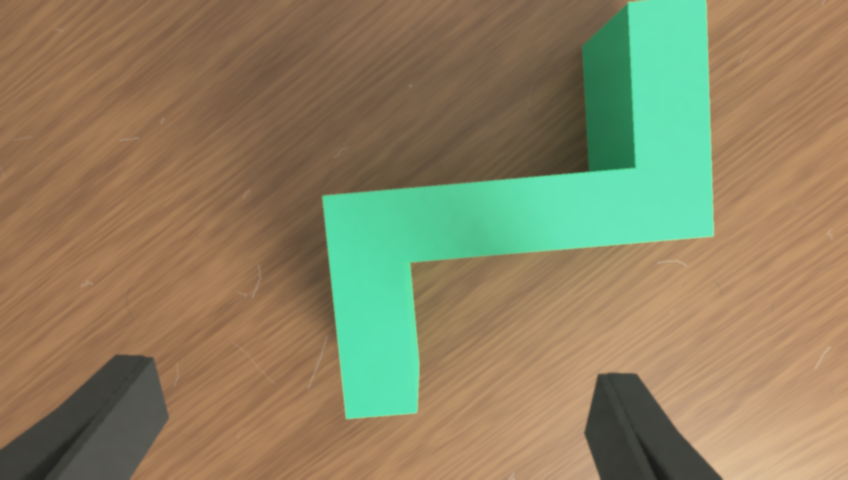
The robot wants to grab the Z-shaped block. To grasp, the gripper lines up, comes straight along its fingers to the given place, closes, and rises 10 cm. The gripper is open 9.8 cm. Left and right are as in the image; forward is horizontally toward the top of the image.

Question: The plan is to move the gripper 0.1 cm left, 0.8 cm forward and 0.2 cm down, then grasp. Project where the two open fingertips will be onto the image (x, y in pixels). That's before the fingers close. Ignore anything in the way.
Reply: [163, 348] and [585, 364]

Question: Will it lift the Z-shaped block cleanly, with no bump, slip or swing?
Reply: No.
